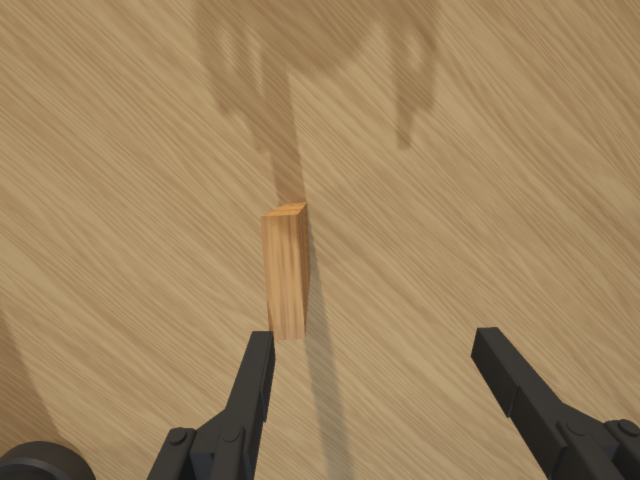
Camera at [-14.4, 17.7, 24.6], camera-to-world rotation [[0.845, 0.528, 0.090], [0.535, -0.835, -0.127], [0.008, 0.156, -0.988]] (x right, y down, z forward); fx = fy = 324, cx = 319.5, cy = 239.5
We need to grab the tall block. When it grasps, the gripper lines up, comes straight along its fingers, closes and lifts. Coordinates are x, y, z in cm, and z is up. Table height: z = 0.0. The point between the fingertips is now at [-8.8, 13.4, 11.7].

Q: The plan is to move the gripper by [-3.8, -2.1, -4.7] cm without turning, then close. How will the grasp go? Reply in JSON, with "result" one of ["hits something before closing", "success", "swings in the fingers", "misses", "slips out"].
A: {"result": "success"}
